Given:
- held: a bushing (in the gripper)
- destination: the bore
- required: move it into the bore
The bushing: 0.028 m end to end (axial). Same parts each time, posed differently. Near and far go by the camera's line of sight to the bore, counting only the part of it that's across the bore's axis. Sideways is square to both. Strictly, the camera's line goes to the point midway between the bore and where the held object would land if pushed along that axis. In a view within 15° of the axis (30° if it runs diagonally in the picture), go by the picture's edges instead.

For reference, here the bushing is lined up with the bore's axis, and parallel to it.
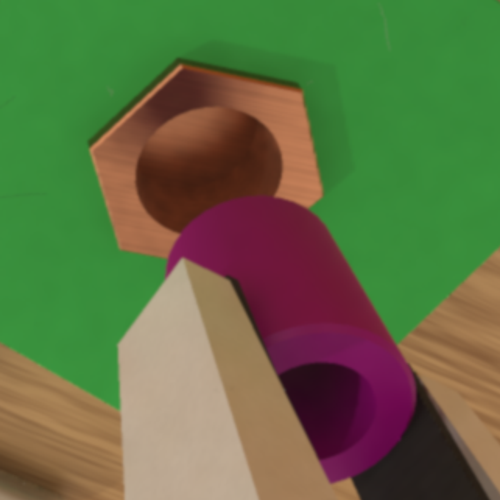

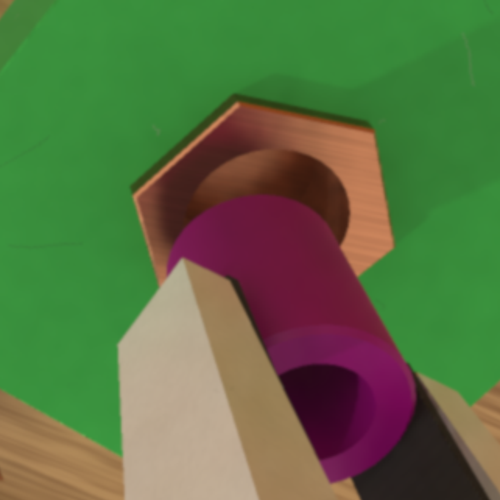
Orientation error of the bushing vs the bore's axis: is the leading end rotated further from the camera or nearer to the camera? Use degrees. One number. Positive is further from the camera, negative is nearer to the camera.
0
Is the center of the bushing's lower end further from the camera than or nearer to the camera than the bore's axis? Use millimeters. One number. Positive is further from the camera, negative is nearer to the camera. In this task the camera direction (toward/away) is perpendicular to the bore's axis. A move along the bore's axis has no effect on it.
1

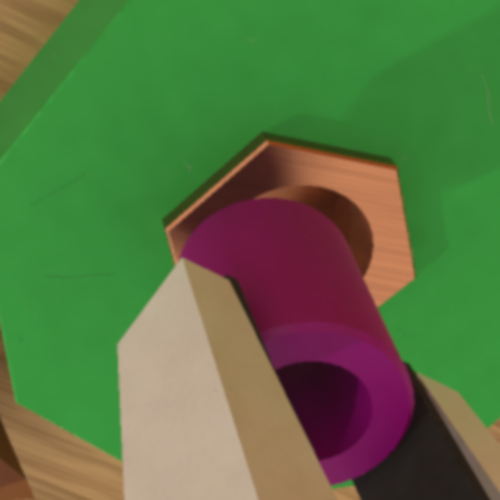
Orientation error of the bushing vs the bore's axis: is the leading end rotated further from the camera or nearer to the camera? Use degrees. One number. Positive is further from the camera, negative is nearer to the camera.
3
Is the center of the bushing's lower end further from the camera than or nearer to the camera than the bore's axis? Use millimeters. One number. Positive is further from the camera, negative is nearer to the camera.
-8

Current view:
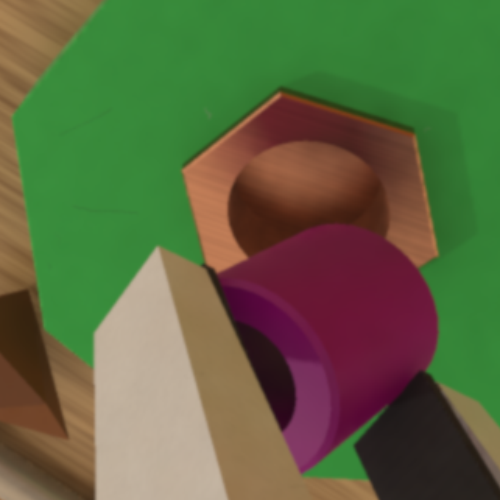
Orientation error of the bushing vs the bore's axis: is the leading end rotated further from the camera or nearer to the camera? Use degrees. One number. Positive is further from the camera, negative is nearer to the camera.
12
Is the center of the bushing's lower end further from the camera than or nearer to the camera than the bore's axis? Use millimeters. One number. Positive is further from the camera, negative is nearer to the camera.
4

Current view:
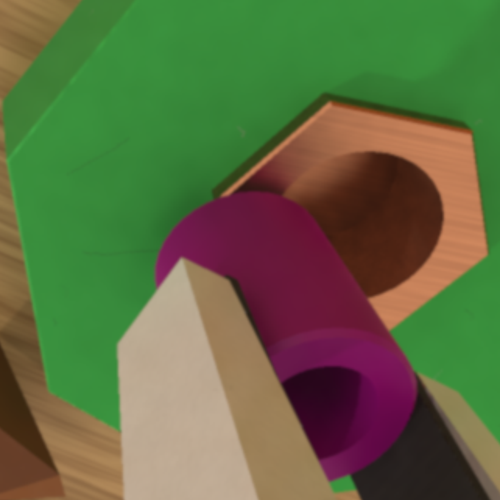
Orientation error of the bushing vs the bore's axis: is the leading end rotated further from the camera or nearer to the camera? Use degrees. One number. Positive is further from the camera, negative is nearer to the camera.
-4
